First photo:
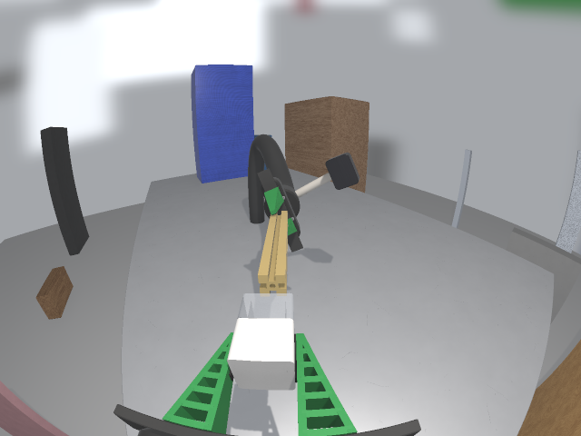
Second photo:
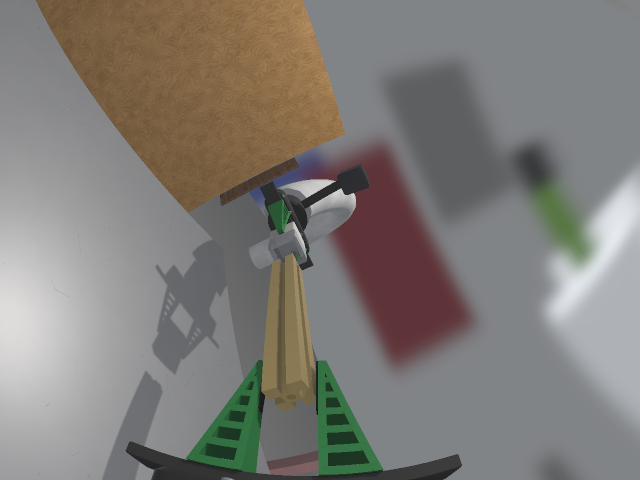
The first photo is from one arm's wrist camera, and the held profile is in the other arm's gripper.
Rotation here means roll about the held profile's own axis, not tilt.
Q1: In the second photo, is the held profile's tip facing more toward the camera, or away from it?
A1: away

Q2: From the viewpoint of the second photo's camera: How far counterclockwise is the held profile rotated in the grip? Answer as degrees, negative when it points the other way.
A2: 21.1

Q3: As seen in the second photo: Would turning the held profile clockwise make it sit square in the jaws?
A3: yes

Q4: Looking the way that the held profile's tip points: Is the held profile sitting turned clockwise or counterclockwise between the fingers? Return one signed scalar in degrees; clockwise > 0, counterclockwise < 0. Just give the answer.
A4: -21.1
